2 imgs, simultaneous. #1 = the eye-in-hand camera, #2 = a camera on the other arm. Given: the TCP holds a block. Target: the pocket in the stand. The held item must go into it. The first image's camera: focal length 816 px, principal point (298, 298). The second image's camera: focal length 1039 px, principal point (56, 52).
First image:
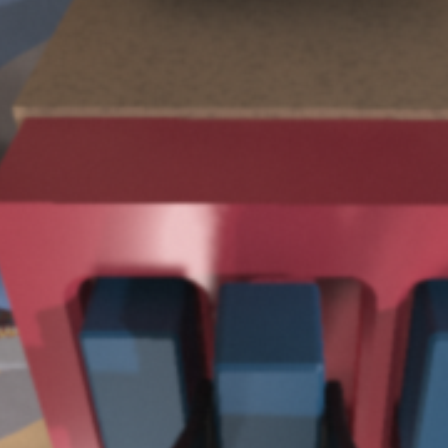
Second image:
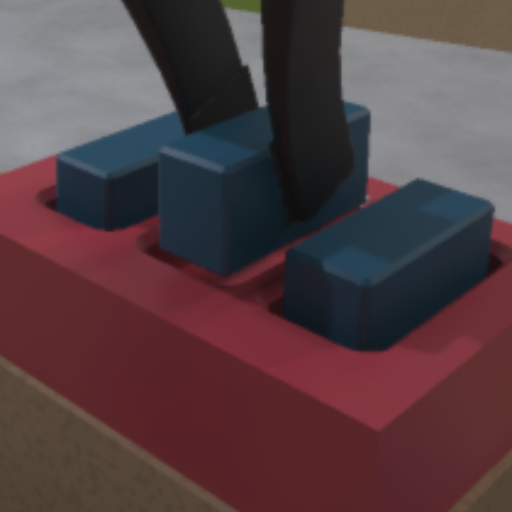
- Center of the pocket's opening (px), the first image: (302, 383)
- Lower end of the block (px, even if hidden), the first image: (268, 372)
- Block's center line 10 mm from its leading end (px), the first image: (268, 414)
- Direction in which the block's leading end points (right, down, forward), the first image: [-0.03, -0.65, 0.76]
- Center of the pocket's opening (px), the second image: (259, 222)
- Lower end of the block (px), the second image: (266, 227)
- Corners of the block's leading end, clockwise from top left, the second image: (163, 250), (300, 184), (362, 205), (225, 278)
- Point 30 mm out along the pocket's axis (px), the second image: (267, 78)
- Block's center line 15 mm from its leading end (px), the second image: (268, 153)
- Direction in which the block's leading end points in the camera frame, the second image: [0.04, 0.96, 0.27]
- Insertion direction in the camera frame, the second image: [0.01, 0.96, 0.29]
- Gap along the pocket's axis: 3 mm
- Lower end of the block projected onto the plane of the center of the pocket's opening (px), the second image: (266, 242)
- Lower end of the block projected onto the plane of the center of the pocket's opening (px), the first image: (269, 359)
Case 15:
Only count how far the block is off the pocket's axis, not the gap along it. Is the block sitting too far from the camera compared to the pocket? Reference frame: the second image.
No
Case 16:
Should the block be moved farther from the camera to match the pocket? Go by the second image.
Yes
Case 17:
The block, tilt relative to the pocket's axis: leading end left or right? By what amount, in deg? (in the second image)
2° right
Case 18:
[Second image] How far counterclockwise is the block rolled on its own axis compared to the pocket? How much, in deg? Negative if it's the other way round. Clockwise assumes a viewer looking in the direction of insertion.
-1
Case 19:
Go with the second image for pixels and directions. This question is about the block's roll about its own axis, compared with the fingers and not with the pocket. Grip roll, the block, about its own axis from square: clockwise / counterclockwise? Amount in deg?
1° clockwise
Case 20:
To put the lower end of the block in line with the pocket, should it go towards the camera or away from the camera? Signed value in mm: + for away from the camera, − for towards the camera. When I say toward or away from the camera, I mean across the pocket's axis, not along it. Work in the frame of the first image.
6
